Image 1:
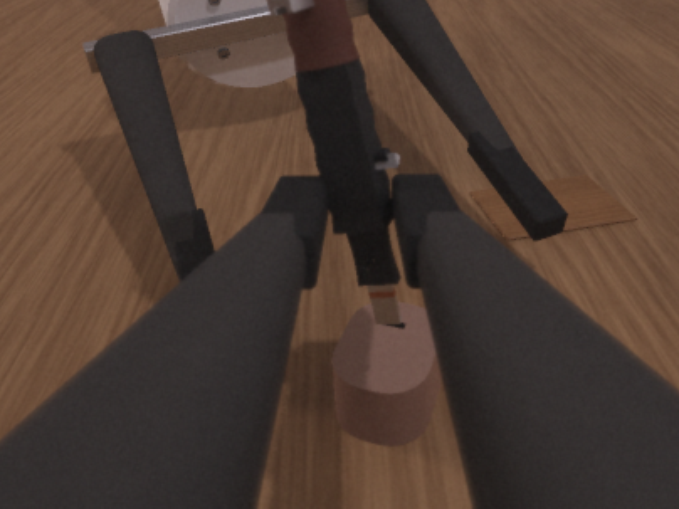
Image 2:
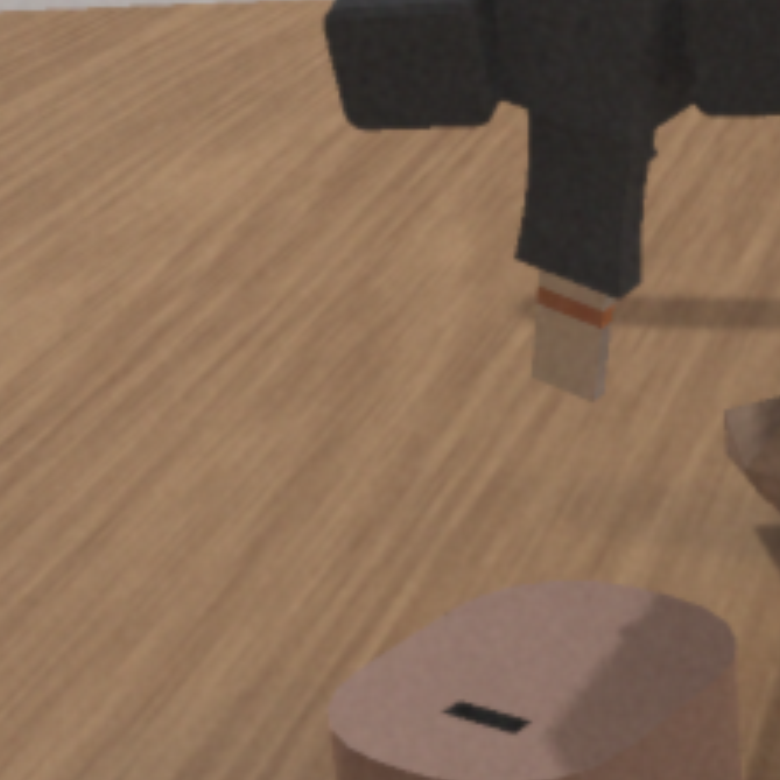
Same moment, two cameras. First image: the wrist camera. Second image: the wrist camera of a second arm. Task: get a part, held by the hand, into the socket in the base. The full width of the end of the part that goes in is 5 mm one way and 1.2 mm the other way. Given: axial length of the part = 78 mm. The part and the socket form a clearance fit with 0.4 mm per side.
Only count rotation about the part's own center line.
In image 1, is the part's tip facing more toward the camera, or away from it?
Away

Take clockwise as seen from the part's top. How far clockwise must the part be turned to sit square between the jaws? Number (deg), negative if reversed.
-19

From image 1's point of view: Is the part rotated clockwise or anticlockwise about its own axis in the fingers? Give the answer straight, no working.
Clockwise

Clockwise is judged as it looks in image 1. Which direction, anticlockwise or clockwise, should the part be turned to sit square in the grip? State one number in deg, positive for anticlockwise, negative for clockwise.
19

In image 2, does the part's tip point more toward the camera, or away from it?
Away

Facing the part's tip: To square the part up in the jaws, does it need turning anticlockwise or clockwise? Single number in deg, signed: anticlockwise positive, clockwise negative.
-19
